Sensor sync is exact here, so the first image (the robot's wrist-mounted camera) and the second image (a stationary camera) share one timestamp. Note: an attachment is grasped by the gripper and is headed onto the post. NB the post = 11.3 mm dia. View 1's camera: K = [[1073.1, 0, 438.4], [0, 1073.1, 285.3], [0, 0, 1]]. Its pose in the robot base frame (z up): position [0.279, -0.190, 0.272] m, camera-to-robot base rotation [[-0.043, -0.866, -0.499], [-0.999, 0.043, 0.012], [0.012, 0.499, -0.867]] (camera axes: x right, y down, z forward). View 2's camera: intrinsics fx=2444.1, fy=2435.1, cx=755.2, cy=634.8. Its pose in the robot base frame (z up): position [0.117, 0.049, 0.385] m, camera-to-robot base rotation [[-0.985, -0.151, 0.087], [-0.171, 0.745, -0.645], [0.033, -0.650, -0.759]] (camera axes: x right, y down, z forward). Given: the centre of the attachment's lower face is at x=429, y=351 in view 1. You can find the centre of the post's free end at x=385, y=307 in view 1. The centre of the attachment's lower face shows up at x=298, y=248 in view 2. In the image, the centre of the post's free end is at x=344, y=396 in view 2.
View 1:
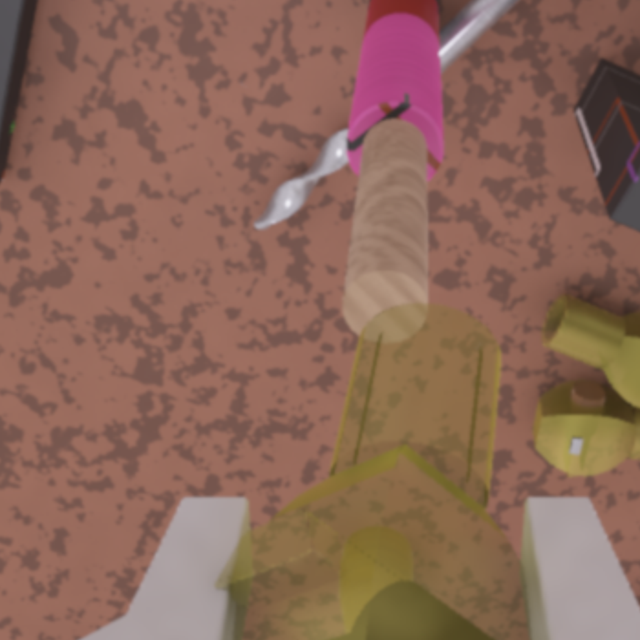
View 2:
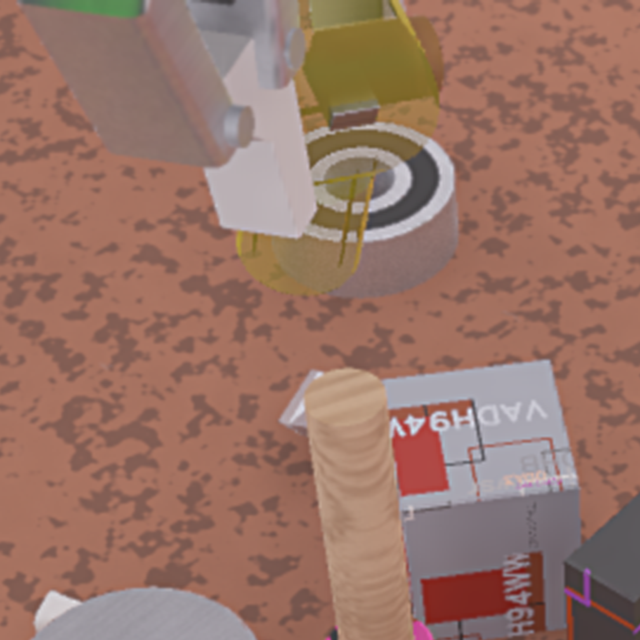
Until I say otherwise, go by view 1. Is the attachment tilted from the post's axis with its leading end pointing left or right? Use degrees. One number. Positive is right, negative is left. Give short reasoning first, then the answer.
Leading end at x=429, y=351
30 mm back along its center line: x=392, y=590
If it were straight, that would be at x=431, y=538
The difference has a component of 36.1 px left
At about 11.02 px/mm, that's 36.1 / 11.02 = 3.3 mm
Its rear end leans asin(3.3 / 30) = 6° that way, so its leading end points right
=> 6
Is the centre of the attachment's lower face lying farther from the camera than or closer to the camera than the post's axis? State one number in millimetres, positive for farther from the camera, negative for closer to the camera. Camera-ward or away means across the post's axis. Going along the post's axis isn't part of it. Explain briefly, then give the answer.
View 1: leading end at x=429, y=351, post at x=385, y=307
View 2: leading end at x=298, y=248, post at x=344, y=396
Let g be the gap along the axis, d the offset away from view 1's camera, and s the offset to the right in view 1
s ≈ 5.6 mm
In view 1 it looks 4.7 mm out along the axis: 0.52 g + 0.86 d - 0.03 s = 4.7
In view 2 it looks 20.2 mm out along the axis: 0.73 g - 0.3 d + 0.62 s = 20.2
Solving: g = 20.2 mm, d = -6.6 mm
=> -6.6
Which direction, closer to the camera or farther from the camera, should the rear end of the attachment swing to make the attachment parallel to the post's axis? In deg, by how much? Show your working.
If it were straight, the attachment would be seen about 33° from end-on
It's seen about 48° from end-on
Its rear end leans 48 - 33 = 15° farther from the camera, so its leading end points closer to the camera
=> Closer, 15°
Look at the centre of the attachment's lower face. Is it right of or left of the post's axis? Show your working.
Leading end at x=429, y=351, post at x=385, y=307
Gap along the axis ≈ 20.3 mm
Pushed straight on, it lands at x=429, y=265
Its miss has a component of 42.6 px right
Scale that way ≈ 7.65 px/mm
Offset = 42.6 / 7.65 = 5.6 mm
=> Right
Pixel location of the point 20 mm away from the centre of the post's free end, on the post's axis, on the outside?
x=379, y=396
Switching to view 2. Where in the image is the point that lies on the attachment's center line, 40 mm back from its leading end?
x=329, y=38
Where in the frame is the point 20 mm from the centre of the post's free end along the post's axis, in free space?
x=330, y=286
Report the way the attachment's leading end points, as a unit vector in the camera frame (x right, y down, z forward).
[-0.25, 0.49, 0.83]
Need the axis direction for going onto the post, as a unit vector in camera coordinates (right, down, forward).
[-0.03, 0.65, 0.76]
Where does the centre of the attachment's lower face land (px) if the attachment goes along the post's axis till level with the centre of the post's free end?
x=314, y=360
